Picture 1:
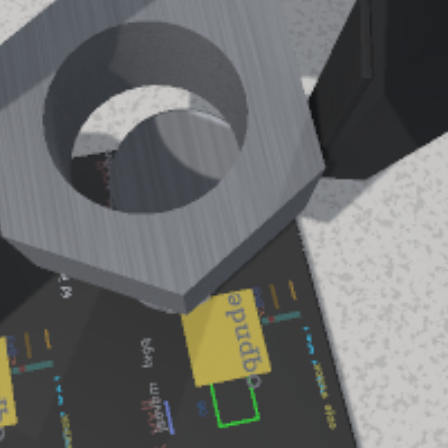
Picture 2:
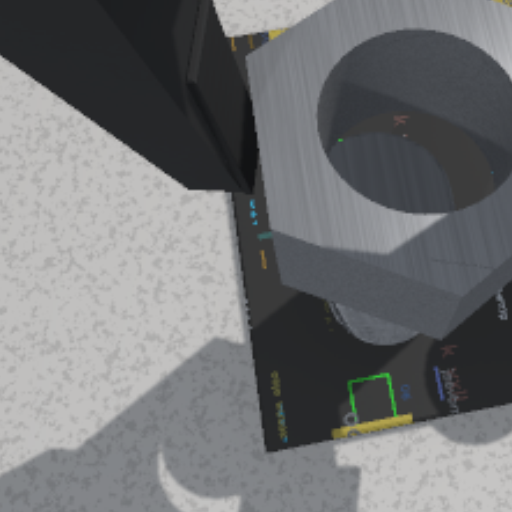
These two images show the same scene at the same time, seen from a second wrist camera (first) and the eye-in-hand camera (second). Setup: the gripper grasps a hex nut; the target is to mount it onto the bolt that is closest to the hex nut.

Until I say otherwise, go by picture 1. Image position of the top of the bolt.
(186, 176)
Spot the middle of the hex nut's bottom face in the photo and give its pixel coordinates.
(155, 164)
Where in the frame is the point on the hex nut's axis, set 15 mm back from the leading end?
(147, 129)
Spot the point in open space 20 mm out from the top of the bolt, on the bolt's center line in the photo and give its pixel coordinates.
(195, 124)
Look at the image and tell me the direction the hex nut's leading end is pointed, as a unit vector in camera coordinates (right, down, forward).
[0.06, 0.27, 0.96]
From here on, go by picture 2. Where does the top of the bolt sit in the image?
(375, 201)
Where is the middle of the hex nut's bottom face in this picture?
(408, 188)
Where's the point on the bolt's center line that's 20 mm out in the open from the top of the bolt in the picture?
(369, 145)
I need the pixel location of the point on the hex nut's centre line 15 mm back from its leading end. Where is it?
(418, 138)
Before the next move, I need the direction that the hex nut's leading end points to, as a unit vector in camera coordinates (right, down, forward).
[-0.10, 0.37, 0.92]
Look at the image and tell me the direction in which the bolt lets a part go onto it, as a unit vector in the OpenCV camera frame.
[-0.02, 0.32, 0.95]
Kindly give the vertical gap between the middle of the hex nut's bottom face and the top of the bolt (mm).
5.3
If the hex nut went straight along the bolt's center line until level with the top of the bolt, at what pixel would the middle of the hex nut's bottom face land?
(408, 201)
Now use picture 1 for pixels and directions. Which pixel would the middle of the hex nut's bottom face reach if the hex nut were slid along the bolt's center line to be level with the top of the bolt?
(154, 176)
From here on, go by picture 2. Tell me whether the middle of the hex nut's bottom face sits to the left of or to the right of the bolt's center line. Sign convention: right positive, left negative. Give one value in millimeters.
+4.9
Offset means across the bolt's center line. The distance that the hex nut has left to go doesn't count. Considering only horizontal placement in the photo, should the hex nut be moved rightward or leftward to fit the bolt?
It should be moved leftward.
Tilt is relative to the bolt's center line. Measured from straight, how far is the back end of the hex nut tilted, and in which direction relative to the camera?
3°, away from the camera
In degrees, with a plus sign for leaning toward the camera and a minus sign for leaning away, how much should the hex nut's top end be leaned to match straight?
+3°
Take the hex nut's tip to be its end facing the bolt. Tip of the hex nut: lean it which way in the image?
Right
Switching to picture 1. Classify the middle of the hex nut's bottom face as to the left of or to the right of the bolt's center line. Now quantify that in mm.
4.8 mm left
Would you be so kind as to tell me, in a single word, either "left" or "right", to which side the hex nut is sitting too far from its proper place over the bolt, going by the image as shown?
left
